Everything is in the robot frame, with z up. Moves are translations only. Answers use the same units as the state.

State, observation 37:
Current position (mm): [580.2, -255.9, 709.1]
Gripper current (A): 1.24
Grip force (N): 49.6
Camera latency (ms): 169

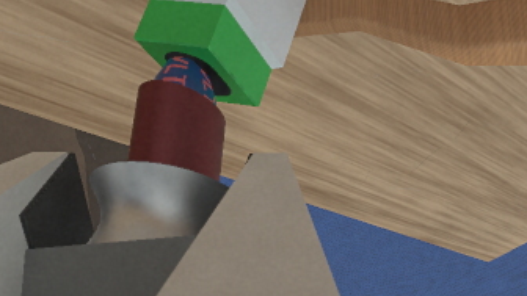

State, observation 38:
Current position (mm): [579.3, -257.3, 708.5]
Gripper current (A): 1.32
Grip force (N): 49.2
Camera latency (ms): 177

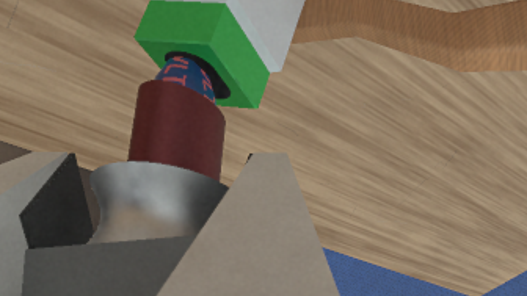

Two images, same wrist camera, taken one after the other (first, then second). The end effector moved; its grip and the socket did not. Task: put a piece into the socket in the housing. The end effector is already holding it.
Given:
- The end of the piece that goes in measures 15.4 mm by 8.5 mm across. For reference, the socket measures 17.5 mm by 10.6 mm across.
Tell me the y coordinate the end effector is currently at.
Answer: -257.3
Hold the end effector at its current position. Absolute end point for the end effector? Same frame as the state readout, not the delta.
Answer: [579.3, -257.3, 708.5]
